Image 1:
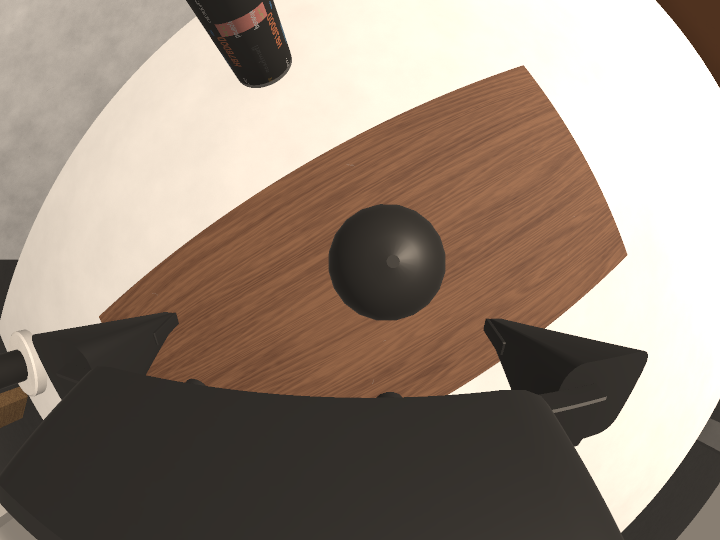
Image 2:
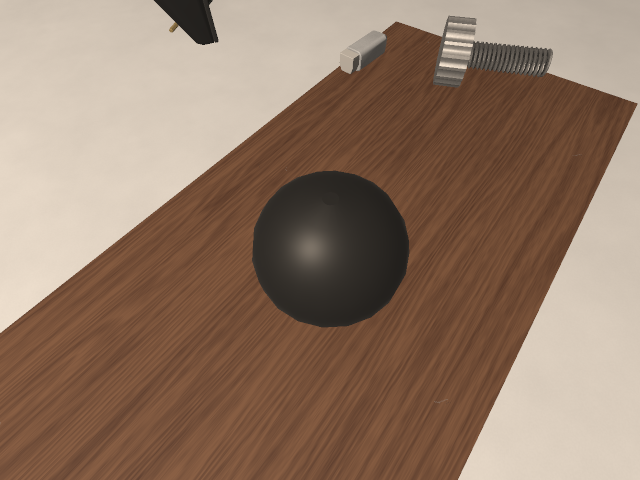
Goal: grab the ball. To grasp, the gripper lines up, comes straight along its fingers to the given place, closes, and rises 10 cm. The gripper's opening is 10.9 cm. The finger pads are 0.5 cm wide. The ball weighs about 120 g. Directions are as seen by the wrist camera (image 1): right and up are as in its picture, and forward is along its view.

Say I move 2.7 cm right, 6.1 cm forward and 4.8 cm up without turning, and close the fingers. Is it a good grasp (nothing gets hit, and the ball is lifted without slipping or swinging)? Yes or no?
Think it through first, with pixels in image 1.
Open fingertips: (285, 213) and (485, 217)
Their height above the table: 6.7 cm
Way in: clear.
Between the pads: nothing. They close 0.3 cm to the side of it.
Answer: No
